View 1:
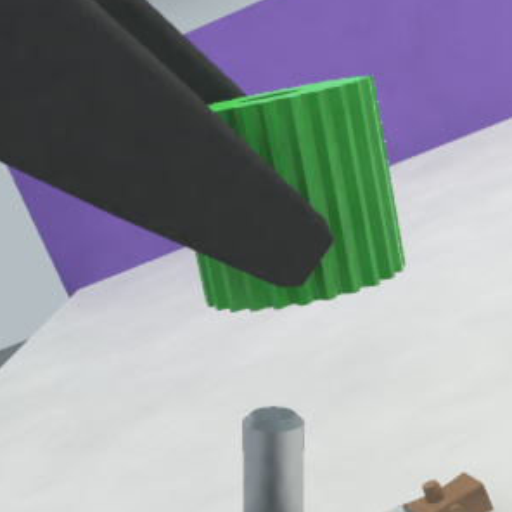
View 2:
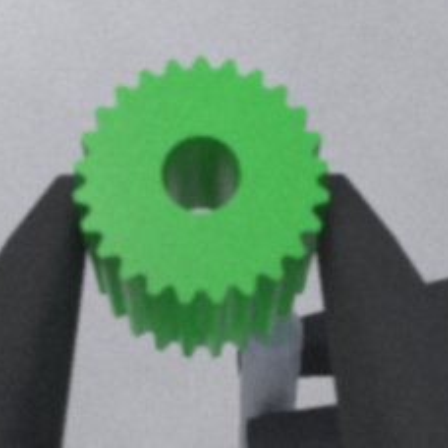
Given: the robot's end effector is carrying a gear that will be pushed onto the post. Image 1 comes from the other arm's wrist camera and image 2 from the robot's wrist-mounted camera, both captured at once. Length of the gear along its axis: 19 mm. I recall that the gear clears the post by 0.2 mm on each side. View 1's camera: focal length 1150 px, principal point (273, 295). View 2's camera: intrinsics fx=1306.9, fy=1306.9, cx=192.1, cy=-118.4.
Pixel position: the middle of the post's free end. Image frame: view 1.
(273, 413)
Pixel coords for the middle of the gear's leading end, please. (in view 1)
(305, 282)
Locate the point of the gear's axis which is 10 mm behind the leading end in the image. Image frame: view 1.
(286, 187)
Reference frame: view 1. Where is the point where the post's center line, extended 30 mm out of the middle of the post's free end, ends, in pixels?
(273, 109)
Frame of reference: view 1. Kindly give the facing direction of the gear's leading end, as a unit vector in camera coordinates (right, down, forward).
[0.19, 0.96, 0.21]
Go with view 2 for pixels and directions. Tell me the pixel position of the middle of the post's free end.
(272, 325)
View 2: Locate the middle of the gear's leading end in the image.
(201, 243)
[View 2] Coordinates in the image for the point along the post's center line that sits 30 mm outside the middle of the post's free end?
(281, 167)
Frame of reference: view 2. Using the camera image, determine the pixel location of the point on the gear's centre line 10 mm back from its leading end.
(201, 209)
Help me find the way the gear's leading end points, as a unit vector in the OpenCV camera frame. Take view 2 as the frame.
[0.01, 0.53, 0.85]
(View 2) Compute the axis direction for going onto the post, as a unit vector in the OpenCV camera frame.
[0.02, 0.68, 0.73]
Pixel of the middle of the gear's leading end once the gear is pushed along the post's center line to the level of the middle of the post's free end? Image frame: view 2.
(203, 300)
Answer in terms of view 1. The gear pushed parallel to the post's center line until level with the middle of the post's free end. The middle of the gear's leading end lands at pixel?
(304, 393)
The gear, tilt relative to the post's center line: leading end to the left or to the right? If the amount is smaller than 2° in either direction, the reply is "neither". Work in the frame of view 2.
neither
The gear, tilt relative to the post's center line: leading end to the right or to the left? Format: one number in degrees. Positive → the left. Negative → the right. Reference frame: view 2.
1
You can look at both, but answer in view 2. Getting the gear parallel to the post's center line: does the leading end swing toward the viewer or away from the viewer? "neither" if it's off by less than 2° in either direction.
Toward
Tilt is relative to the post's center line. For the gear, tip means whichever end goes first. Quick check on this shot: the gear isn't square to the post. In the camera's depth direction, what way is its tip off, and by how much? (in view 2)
Away from the camera, 11°
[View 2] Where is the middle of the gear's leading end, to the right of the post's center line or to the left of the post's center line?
Left
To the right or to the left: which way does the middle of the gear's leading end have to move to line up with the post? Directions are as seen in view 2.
Right
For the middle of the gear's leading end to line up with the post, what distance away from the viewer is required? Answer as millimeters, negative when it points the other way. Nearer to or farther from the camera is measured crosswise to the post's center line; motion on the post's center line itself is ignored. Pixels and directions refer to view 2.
-2.5
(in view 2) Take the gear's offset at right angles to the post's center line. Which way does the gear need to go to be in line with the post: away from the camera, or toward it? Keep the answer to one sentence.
It needs to go toward the camera.
